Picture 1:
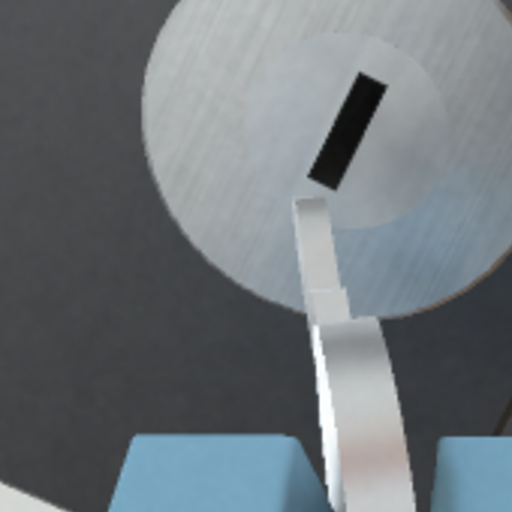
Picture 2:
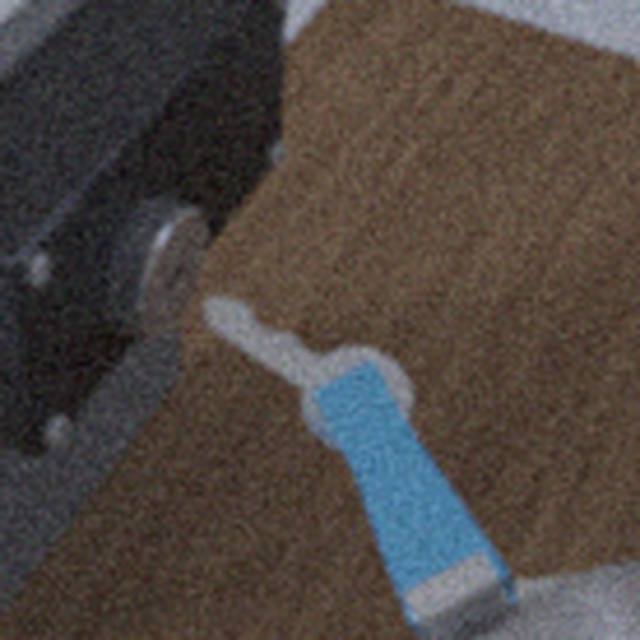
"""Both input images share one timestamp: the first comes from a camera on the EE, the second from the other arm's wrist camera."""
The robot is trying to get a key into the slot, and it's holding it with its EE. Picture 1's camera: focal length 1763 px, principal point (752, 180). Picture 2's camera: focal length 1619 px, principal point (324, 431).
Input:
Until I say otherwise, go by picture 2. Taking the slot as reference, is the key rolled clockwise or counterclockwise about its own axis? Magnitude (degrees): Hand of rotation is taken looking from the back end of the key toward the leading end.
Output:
counterclockwise, 29°
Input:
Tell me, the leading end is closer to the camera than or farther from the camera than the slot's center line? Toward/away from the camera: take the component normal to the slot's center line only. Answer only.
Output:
closer
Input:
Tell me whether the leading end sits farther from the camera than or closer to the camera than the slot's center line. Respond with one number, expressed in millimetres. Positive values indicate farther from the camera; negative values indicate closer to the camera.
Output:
-1.8
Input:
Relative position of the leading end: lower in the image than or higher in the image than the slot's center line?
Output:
lower
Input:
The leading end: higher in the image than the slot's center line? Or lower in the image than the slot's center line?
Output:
lower
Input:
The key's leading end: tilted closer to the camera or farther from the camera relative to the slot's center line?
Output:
closer
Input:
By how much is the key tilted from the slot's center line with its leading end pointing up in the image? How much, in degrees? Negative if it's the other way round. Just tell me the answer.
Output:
+14
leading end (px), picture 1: (307, 211)
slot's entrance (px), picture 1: (347, 131)
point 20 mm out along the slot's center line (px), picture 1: (285, 217)
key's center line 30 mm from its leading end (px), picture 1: (358, 472)
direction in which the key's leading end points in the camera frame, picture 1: [-0.30, -0.43, 0.85]
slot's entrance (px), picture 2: (175, 276)
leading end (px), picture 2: (207, 301)
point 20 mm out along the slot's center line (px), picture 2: (262, 307)
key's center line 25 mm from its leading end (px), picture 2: (310, 370)
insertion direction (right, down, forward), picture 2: [-0.90, -0.35, 0.25]
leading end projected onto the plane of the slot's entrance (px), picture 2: (167, 286)
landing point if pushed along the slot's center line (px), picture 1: (334, 172)
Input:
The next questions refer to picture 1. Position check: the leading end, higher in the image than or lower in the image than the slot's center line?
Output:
lower
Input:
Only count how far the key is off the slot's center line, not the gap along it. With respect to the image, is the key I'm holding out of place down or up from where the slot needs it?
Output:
down
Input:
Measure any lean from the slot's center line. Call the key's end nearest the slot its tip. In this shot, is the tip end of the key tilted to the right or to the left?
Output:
It's tilted to the left.
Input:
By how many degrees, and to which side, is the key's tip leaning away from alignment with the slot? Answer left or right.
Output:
15 degrees, left
